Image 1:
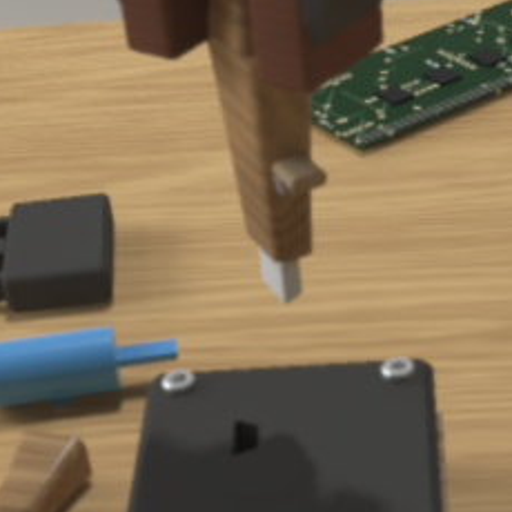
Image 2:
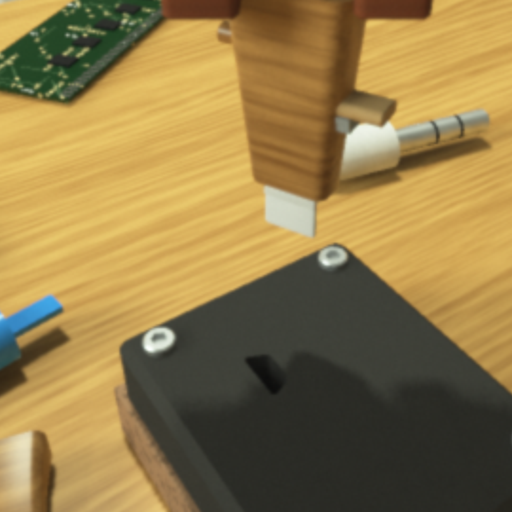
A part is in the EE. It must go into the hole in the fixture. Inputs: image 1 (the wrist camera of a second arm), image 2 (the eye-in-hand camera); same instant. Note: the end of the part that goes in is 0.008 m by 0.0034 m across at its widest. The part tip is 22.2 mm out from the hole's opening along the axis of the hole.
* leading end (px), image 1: (284, 288)
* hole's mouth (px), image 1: (246, 437)
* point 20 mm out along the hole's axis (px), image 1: (229, 322)
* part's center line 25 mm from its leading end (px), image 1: (265, 120)
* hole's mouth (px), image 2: (268, 371)
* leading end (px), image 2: (295, 223)
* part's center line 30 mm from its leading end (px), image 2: (296, 29)
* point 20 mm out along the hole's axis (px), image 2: (266, 273)
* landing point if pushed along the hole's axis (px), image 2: (294, 331)
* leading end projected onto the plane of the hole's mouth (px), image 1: (299, 416)

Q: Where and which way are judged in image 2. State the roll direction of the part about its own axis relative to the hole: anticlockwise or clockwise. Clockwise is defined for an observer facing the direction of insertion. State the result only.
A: anticlockwise

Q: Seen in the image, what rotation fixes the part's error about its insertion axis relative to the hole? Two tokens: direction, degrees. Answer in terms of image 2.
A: clockwise 26

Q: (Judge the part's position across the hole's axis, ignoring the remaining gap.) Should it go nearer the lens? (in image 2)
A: Yes

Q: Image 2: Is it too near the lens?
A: No

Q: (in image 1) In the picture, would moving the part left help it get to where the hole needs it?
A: Yes

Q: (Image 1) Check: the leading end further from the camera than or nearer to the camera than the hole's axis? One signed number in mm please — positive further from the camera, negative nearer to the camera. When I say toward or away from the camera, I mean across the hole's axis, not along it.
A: 3.4

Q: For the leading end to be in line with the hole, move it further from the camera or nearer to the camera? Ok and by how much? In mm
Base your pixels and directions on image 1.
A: nearer, 3.4 mm
